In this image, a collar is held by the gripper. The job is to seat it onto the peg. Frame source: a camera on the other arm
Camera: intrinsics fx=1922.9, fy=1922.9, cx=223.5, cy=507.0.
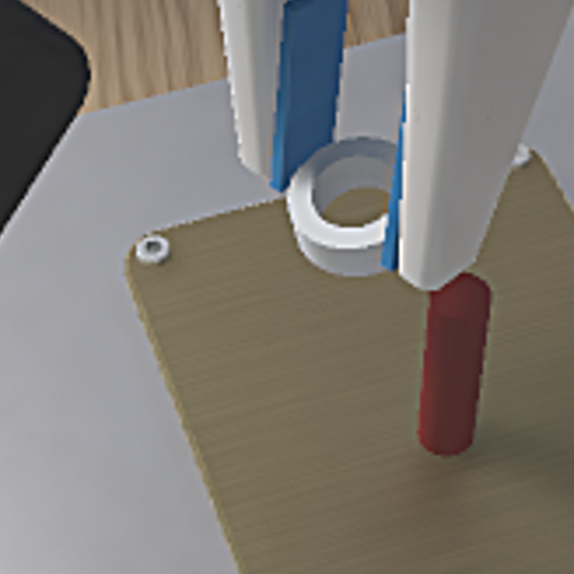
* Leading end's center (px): (362, 222)
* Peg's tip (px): (460, 295)
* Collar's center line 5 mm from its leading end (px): (356, 199)
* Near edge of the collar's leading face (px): (358, 277)
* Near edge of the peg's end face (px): (459, 319)
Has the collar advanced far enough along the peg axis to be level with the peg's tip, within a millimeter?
No
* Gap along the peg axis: 0.0117 m
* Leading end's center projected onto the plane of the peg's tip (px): (359, 280)
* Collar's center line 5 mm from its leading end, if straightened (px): (363, 196)
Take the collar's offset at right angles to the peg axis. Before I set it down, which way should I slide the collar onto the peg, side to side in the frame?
Right
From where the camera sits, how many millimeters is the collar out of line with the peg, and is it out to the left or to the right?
13.9 mm, to the left
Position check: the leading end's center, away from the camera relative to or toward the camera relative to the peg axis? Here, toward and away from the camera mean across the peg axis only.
Away
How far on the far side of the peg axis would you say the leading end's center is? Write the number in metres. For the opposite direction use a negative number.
0.0017
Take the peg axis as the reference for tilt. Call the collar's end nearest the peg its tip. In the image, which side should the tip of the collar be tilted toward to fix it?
Left
